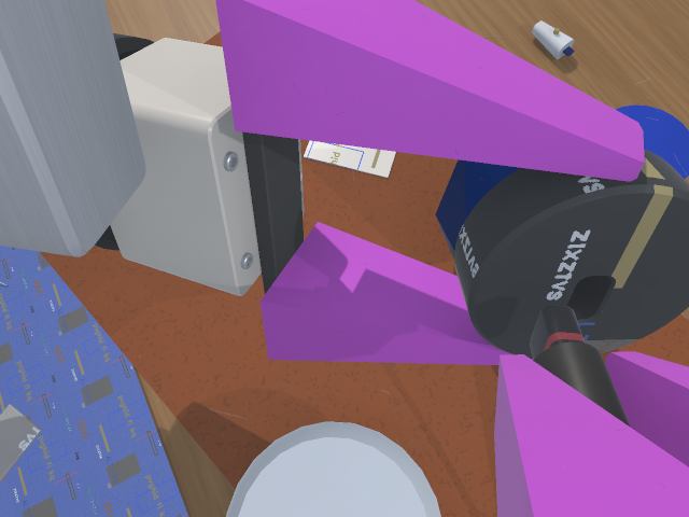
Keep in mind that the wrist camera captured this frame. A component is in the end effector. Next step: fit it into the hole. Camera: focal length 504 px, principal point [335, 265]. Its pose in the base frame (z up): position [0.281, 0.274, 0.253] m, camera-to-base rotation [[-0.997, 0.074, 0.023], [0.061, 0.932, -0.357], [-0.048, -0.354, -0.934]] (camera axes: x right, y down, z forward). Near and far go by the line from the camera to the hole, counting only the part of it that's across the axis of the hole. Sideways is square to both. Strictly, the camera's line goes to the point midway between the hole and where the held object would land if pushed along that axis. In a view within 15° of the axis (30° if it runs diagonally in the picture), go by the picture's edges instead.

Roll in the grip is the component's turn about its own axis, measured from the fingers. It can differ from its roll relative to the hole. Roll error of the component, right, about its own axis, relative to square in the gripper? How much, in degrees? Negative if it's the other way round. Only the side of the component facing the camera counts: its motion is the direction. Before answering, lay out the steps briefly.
Across its tip, its midline runs from [535, 325] to [565, 327]
Square in the fingers, that would run from [535, 325] to [565, 327]
So it's rolled about 0°
=> 0
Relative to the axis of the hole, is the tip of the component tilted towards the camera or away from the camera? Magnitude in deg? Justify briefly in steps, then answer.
If it were straight, the component would be seen about 55° from end-on
It's seen about 48° from end-on
Its back end leans 55 - 48 = 7° towards the camera, so its tip points away from the camera
=> 7 degrees away
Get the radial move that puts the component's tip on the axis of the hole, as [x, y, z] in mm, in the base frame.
[-12.0, 0.7, -1.4]
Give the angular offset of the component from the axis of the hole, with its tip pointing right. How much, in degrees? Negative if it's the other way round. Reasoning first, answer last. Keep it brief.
Tip at [550, 326]
10 mm back along its center line: [560, 361]
If it were straight, that would be at [566, 363]
The difference has a component of 4.6 px left
At about 5.01 px/mm, that's 4.6 / 5.01 = 0.9 mm
Its back end leans asin(0.9 / 10) = 5° that way, so its tip points right
=> +5
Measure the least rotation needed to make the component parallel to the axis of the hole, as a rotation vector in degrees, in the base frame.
[-3, -3, 7]
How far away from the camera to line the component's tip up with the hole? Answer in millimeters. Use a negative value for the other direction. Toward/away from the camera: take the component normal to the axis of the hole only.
+7.1
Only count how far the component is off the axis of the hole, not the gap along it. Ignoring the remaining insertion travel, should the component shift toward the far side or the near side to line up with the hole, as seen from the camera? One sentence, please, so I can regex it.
It should shift toward the far side.
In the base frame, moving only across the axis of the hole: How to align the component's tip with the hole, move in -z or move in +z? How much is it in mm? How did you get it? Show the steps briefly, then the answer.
Move right ≈ 9.8 mm, along [-0.88, -0.21, 0.43]
Move away from the camera ≈ 7.1 mm, along [-0.48, 0.38, -0.79]
z: 9.8 × 0.43 + 7.1 × -0.79 = -1.4 mm
=> 1.4 mm -z
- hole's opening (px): [587, 300]
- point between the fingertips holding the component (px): [560, 389]
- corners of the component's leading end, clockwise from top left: [543, 304], [574, 306], [557, 347], [528, 344]
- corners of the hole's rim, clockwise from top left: [581, 277], [617, 277], [593, 321], [560, 321]
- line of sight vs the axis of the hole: 54 degrees
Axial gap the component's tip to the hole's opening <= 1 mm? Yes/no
no
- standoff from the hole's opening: 8.3 mm
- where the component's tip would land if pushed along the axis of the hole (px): [538, 299]
